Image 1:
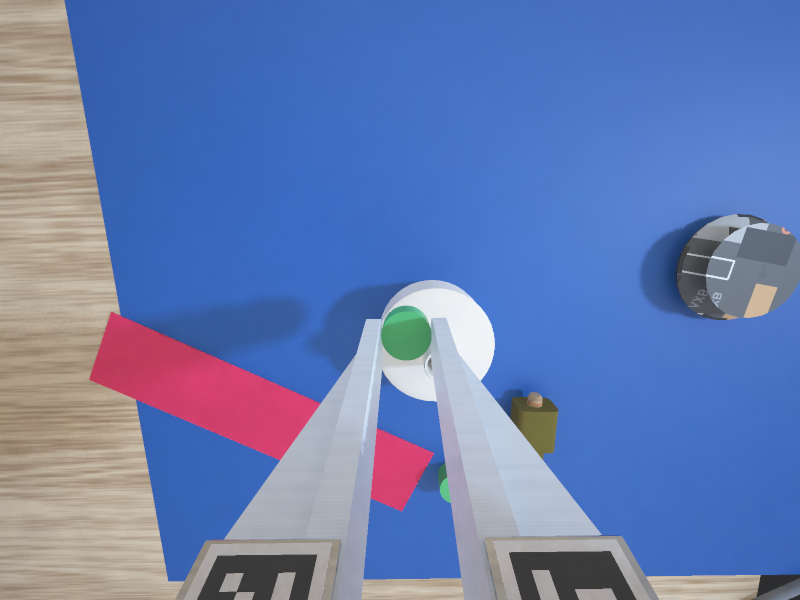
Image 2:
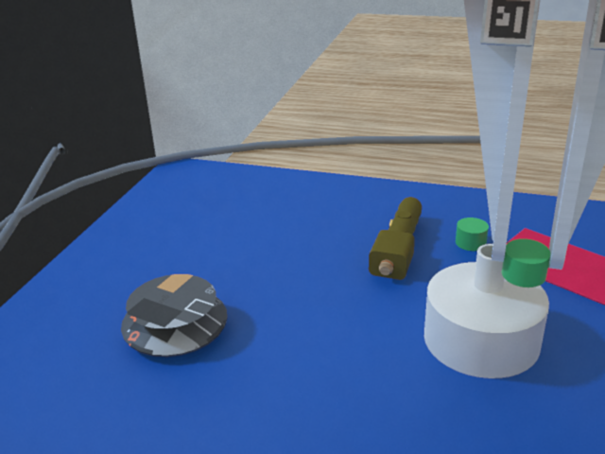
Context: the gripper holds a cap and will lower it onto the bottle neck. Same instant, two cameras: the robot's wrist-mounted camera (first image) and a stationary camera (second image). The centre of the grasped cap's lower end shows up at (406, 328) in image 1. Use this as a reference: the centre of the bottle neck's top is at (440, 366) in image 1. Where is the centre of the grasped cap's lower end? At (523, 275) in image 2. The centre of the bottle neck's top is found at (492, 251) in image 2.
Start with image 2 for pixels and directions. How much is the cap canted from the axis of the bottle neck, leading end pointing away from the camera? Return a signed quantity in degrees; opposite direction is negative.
2
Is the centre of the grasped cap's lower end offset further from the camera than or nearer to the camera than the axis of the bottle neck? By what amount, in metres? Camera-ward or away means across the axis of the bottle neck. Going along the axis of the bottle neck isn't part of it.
nearer, 0.015 m
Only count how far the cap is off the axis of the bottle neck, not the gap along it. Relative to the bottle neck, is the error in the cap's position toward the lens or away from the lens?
Toward the lens
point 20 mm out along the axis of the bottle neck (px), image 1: (446, 389)
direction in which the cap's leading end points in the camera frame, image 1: [0.01, -0.16, 0.99]
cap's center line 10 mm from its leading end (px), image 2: (527, 254)
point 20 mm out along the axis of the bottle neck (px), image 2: (498, 210)
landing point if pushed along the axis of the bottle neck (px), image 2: (523, 276)
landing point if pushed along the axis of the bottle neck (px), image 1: (406, 327)
